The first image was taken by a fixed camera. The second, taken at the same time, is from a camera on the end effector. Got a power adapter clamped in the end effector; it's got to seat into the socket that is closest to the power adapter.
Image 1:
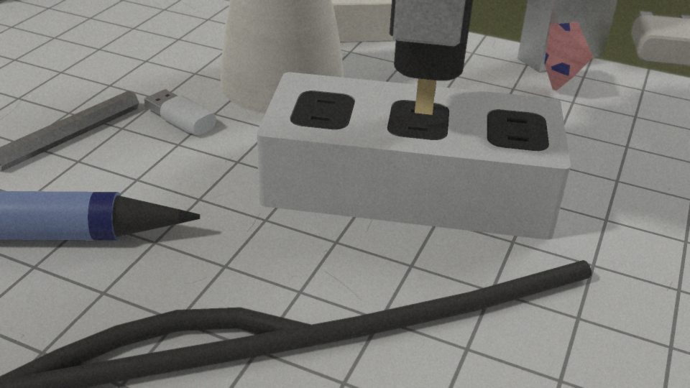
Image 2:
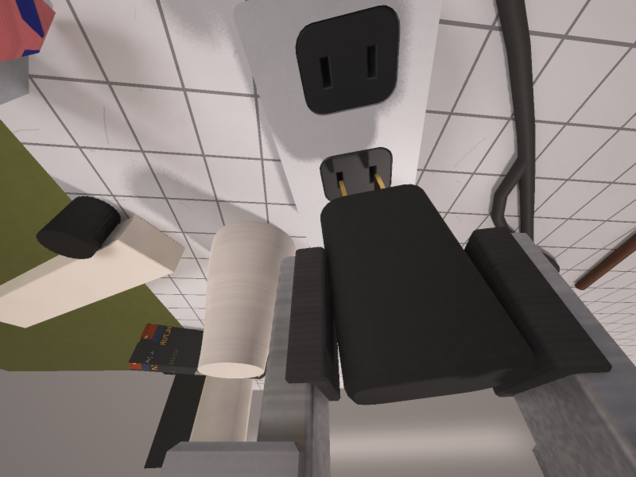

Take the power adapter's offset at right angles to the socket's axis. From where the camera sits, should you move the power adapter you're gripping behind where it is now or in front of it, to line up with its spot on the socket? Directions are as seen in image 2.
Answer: Behind
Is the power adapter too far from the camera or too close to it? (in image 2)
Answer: Too close to the camera, by 1.6 mm.
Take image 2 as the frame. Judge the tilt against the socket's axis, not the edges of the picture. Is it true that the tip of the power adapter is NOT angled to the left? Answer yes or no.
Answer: no
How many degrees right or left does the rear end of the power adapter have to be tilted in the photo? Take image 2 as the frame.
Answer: 4° left.
